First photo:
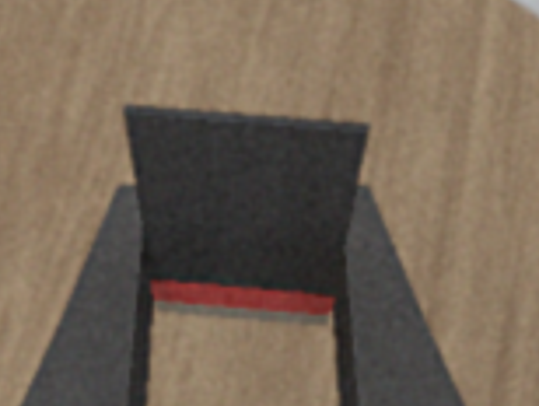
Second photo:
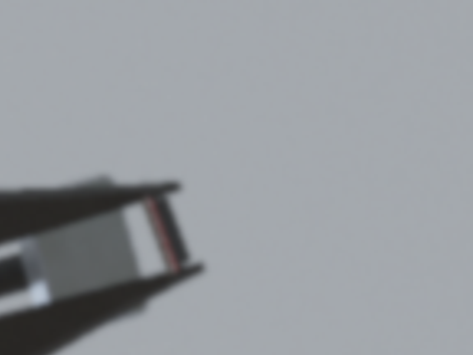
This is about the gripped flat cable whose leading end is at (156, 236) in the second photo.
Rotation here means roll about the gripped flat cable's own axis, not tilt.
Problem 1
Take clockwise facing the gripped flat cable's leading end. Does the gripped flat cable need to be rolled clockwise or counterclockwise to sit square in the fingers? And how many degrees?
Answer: Clockwise, 5°
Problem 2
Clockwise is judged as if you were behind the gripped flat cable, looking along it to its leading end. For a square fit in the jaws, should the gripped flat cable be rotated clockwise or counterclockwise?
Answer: Counterclockwise
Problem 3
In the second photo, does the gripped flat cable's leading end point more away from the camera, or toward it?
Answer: Toward
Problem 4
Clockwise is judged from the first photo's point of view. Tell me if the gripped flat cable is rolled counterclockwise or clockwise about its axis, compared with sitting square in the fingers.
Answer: Clockwise
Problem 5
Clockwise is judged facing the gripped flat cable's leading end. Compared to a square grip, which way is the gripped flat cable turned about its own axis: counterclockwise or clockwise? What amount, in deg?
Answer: Counterclockwise, 5°
